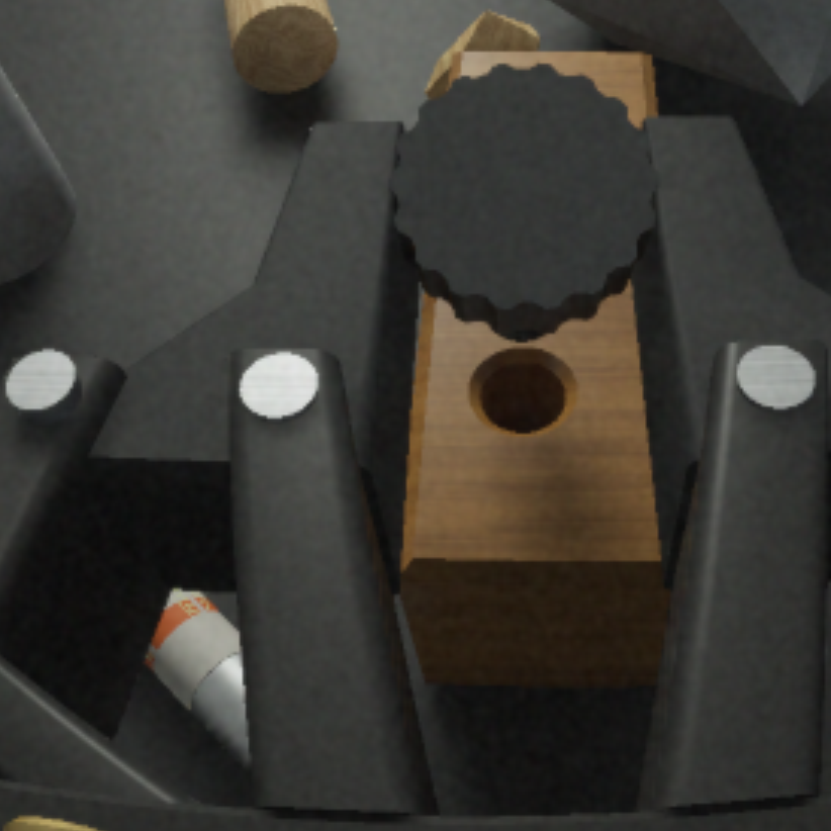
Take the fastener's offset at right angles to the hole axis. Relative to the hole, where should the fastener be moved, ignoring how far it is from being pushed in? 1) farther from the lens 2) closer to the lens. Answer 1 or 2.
2

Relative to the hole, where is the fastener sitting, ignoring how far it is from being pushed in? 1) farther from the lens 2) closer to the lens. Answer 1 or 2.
1

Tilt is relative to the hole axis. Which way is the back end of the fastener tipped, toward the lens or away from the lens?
Toward the lens

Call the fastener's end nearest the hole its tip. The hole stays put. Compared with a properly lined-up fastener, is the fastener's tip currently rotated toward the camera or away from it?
The tip is rotated 21.8° away from the camera.

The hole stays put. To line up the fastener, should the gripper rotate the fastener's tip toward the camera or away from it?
Rotate the tip 21.8° toward the camera.
